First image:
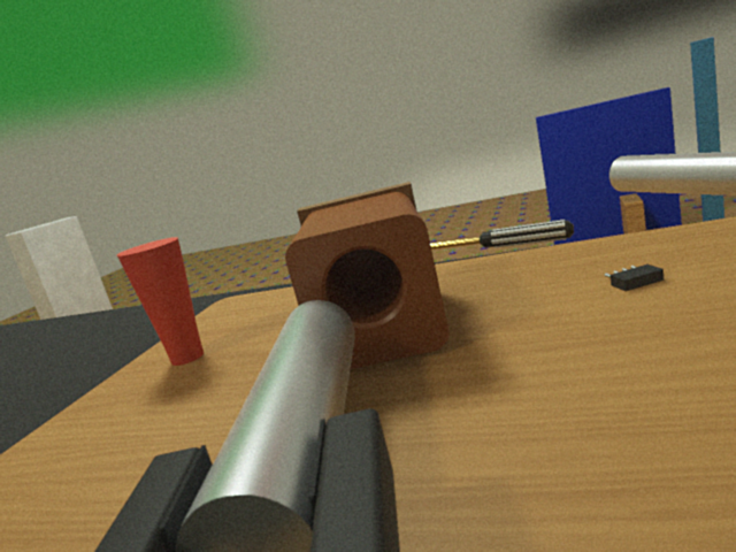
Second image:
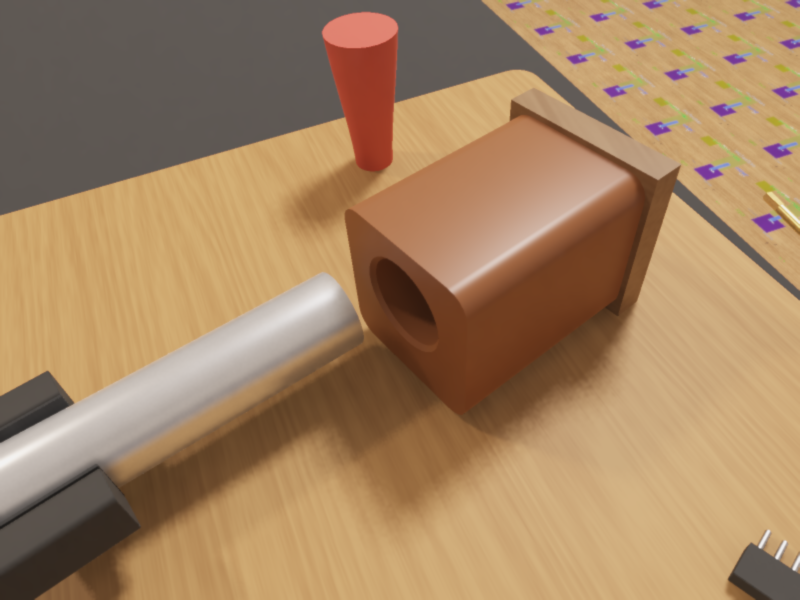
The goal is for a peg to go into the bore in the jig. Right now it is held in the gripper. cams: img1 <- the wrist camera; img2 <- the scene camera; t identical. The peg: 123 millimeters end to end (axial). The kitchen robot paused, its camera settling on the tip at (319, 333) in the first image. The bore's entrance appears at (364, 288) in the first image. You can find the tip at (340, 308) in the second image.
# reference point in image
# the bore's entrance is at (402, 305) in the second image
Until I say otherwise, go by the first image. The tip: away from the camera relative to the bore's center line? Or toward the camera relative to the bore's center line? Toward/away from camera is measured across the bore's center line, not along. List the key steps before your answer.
The first image: tip at (319, 333), bore at (364, 288)
The second image: tip at (340, 308), bore at (402, 305)
Let g be the gap along the axis, d the offset away from the first image's camera, and s the offset to the right in the first image
s ≈ -16.9 mm
In the first image it looks 19.6 mm out along the axis: 0.29 g + 0.95 d + 0.12 s = 19.6
In the second image it looks 19.9 mm out along the axis: 0.93 g + 0.36 d - 0.1 s = 19.9
Solving: g = 12.2 mm, d = 19.0 mm
Final answer: away
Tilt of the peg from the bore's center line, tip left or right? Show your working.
Tip at (319, 333)
50 mm back along its center line: (301, 389)
If it were straight, that would be at (307, 388)
The difference has a component of 5.9 px left
At about 2.96 px/mm, that's 5.9 / 2.96 = 2.0 mm
Its back end leans asin(2.0 / 50) = 2° that way, so its tip points right
Final answer: right
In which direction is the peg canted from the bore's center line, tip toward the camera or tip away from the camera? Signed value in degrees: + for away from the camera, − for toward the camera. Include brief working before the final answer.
Tip at (319, 333)
50 mm back along its center line: (301, 389)
If it were straight, that would be at (307, 388)
The difference has a component of 1.4 px away from the camera
At about 2.67 px/mm, that's 1.4 / 2.67 = 0.5 mm
Its back end leans asin(0.5 / 50) = 1° that way, so its tip points toward the camera
Final answer: -1
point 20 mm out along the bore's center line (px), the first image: (364, 302)
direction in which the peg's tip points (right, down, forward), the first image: [0.03, -0.27, 0.96]
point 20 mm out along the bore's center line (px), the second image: (355, 335)
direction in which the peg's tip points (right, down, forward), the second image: [0.80, -0.47, 0.37]
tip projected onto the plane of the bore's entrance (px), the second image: (367, 292)
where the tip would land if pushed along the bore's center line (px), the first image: (321, 323)
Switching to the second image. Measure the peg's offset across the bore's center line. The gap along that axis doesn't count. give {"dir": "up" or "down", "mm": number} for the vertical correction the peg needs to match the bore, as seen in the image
{"dir": "down", "mm": 10.7}
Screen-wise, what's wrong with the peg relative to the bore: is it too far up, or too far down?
It's too far up on the screen.
